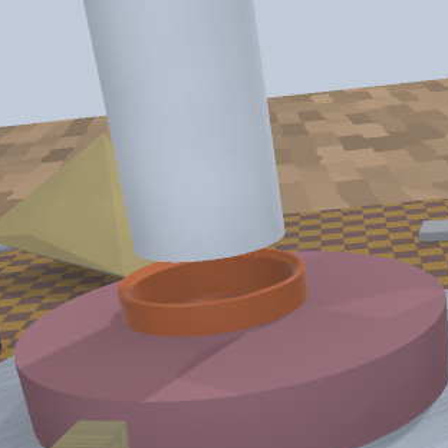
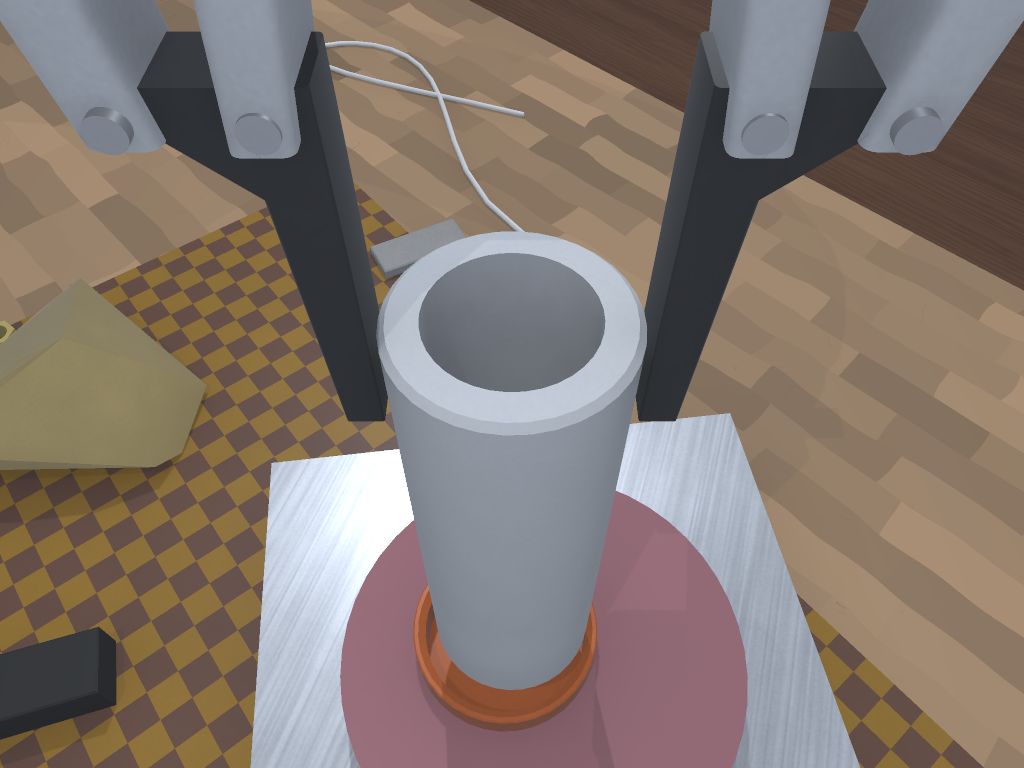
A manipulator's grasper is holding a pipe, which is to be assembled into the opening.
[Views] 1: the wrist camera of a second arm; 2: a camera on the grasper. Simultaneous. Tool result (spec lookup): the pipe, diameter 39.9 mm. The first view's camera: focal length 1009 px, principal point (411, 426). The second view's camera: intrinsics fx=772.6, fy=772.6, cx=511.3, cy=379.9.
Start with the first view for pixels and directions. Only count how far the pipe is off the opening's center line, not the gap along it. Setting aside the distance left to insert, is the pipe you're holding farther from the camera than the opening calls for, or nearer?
Nearer
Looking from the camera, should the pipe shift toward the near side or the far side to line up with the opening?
Far side
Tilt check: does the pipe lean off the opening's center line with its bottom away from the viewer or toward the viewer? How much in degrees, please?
0°
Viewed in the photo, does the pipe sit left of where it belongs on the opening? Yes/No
No
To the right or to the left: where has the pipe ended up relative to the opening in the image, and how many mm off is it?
To the right, 1 mm
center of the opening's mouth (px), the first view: (211, 274)
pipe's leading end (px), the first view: (210, 240)
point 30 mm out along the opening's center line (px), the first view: (192, 162)
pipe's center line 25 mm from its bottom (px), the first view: (194, 144)
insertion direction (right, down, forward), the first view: [0.08, 0.90, 0.44]
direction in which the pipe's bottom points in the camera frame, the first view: [0.08, 0.90, 0.43]
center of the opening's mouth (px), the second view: (505, 625)
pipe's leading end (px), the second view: (511, 612)
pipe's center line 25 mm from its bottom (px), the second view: (511, 573)
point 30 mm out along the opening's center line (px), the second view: (504, 581)
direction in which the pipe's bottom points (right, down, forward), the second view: [0.00, 0.61, 0.79]
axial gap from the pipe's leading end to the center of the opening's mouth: 10 mm
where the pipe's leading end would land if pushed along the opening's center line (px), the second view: (511, 625)
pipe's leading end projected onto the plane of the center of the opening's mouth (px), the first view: (216, 274)
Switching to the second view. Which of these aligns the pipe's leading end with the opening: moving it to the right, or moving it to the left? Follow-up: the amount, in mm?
left, 2 mm
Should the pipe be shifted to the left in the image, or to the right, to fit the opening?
It should be shifted to the left.
